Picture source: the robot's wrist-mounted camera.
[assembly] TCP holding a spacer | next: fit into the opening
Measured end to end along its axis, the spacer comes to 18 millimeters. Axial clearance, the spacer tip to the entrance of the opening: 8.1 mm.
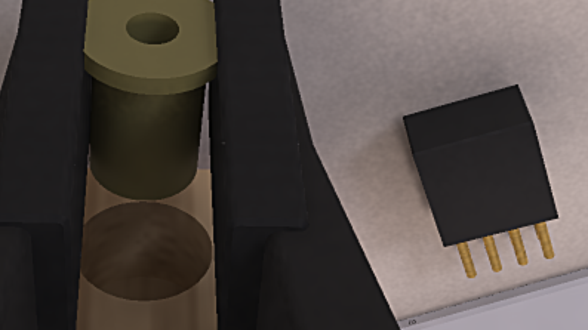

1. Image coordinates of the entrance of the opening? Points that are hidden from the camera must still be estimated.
x=143, y=248
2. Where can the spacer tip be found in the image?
x=143, y=162
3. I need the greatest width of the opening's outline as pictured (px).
138 px
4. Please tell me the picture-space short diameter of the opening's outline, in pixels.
99 px
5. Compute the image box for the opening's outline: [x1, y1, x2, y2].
[74, 201, 212, 300]
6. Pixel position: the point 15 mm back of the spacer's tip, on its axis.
x=150, y=52
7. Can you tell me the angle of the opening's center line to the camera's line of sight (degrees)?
45.3 degrees
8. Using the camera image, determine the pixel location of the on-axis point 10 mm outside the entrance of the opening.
x=144, y=179
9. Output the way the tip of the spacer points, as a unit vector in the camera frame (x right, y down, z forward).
[-0.05, 0.81, 0.59]
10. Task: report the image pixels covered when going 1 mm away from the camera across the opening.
6.6
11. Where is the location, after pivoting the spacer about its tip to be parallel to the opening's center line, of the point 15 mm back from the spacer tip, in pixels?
x=144, y=48
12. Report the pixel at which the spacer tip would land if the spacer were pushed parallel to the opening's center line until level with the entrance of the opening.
x=142, y=217
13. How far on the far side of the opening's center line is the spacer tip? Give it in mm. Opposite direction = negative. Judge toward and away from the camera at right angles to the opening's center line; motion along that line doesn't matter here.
+4.9
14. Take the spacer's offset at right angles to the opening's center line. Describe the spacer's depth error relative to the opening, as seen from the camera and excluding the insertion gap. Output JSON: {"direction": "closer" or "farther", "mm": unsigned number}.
{"direction": "farther", "mm": 4.9}
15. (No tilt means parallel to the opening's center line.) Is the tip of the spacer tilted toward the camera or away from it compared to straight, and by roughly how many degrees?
Away from the camera, 2.3°
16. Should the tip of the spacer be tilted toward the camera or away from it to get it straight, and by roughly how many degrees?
Toward the camera, 2.3°
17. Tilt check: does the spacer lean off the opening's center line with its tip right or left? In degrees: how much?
left, 2.4 degrees
